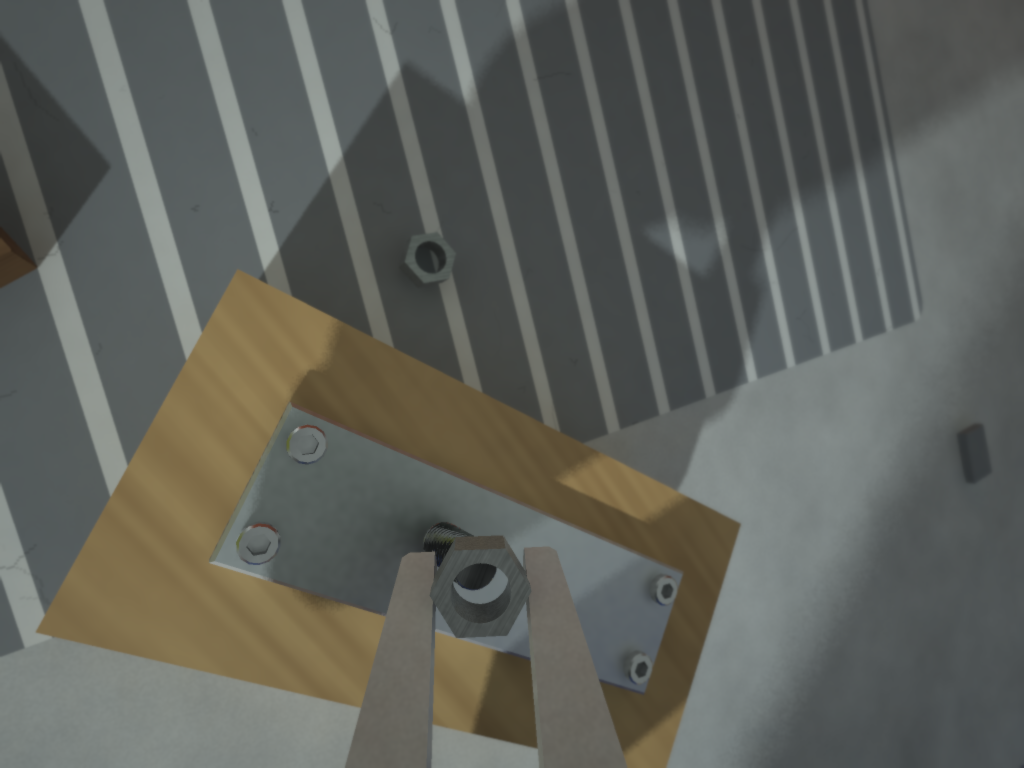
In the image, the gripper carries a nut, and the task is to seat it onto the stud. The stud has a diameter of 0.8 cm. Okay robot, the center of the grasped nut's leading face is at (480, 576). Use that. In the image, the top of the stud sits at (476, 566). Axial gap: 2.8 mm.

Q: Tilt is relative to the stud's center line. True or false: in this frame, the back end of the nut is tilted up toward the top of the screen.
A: False

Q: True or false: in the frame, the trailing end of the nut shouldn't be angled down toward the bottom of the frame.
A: True

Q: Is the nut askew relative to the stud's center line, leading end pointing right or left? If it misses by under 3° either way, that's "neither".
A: Right

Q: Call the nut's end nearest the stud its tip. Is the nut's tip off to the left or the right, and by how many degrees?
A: The right, 22°

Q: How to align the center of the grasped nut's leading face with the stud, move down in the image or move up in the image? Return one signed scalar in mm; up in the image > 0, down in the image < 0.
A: 0.7

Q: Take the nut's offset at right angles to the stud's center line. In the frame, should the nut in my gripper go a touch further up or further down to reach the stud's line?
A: up

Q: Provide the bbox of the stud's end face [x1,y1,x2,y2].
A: [454, 542, 498, 590]

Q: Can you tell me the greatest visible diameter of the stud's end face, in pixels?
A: 50 px

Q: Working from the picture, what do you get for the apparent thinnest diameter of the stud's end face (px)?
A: 42 px

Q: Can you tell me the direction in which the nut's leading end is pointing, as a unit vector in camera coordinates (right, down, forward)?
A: [-0.07, -0.03, 1.00]

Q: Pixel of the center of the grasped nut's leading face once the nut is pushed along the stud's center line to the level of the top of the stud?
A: (473, 571)
